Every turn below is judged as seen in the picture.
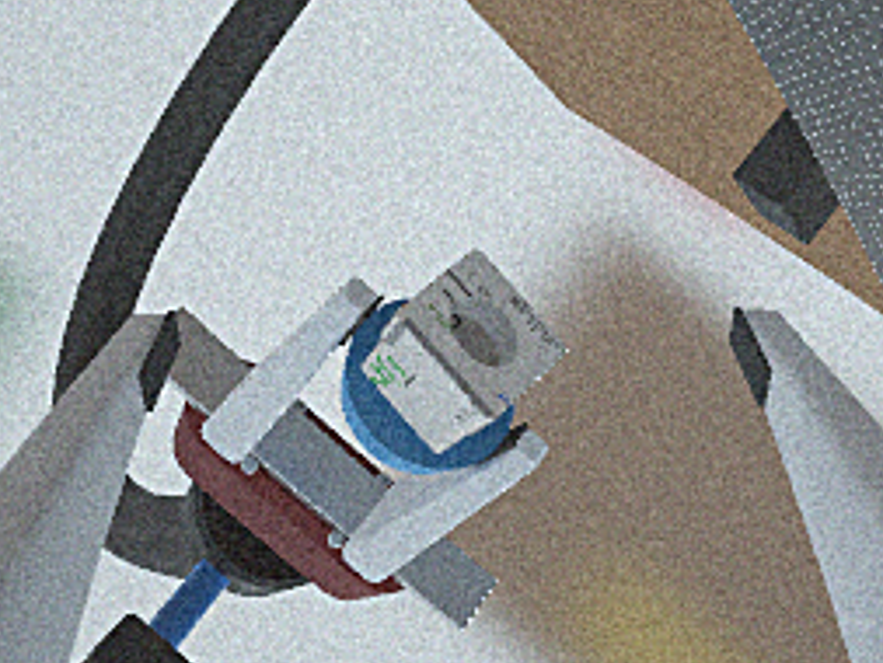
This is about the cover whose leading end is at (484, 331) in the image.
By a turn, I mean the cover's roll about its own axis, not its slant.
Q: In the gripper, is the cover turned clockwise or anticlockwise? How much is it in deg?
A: 9° clockwise
